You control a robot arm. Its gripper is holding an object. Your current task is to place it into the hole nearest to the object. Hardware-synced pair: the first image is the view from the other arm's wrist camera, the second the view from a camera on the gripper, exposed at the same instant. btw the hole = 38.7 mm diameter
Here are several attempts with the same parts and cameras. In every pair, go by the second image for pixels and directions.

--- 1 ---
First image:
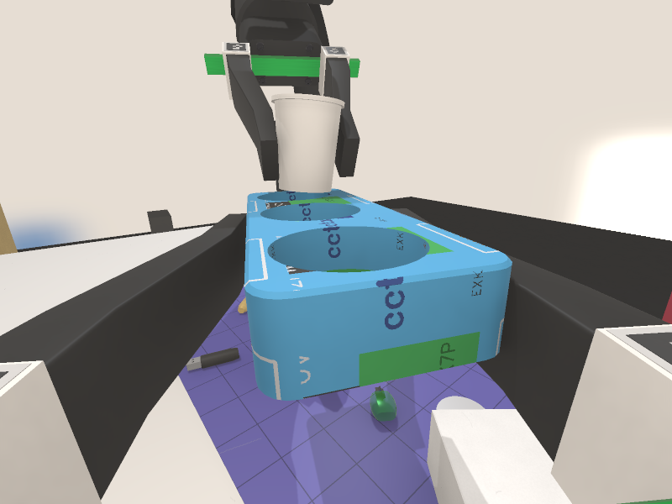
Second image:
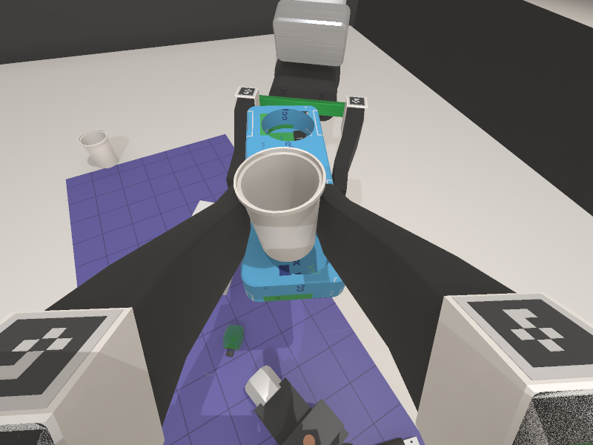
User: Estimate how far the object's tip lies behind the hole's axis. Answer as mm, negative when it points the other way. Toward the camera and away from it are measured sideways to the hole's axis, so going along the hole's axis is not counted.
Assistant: -0.5
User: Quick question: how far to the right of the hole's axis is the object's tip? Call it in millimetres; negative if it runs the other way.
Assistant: -6.2
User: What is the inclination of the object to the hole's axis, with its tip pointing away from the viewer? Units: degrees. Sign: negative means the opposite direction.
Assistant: 0
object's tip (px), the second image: (288, 237)
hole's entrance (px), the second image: (299, 240)

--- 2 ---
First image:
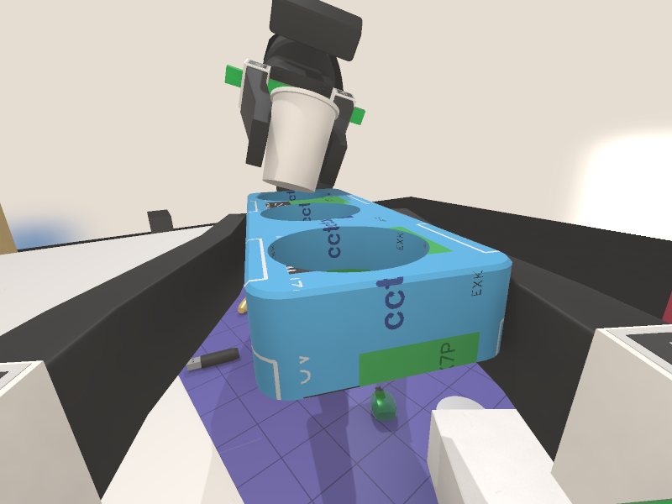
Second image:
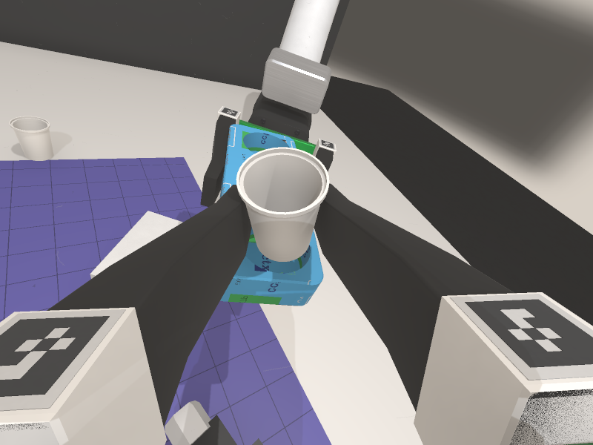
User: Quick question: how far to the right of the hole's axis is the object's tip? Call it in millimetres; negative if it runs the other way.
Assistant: 2.5
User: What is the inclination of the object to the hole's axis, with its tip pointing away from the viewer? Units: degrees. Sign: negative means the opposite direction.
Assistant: 15
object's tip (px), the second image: (283, 237)
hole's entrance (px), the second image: (275, 242)
